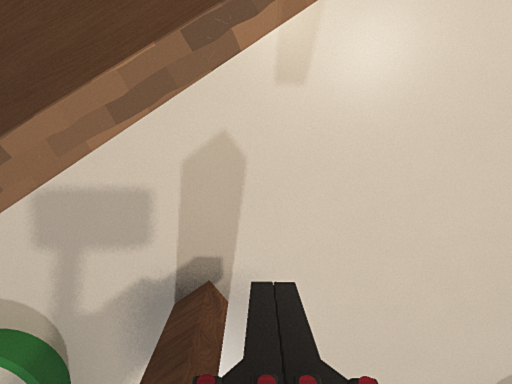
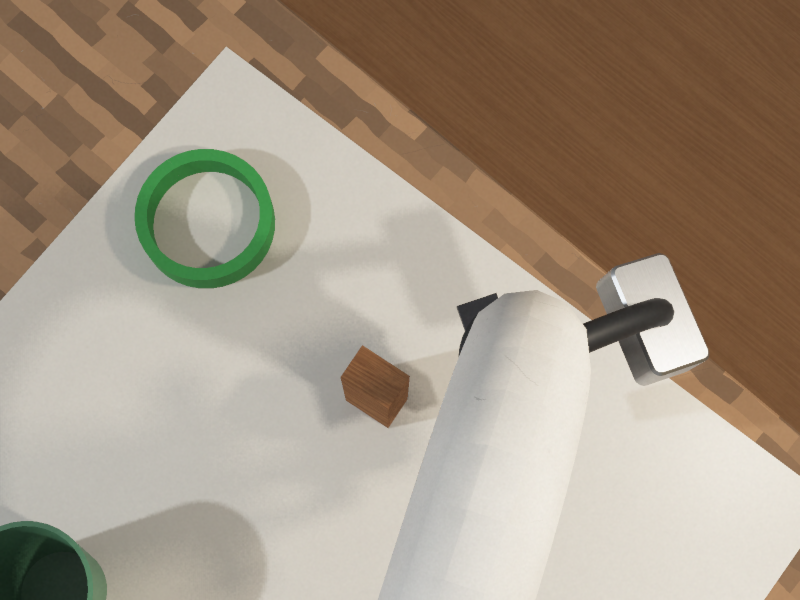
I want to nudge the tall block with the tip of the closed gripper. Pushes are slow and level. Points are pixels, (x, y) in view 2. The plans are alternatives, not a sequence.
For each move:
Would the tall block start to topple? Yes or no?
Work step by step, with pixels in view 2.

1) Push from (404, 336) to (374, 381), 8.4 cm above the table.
Center of mass: (375, 388)
The push is 8.4 cm up, and the edge of the base is 1.2 cm past the center of mass.
Tipping takes table friction over about 0.1, and most tables have more.
Answer: Yes

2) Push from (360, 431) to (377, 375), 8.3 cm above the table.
Center of mass: (375, 388)
The push is 8.3 cm up, and the edge of the base is 1.4 cm past the center of mass.
Tipping takes table friction over about 0.2, and most tables have more.
Answer: Yes
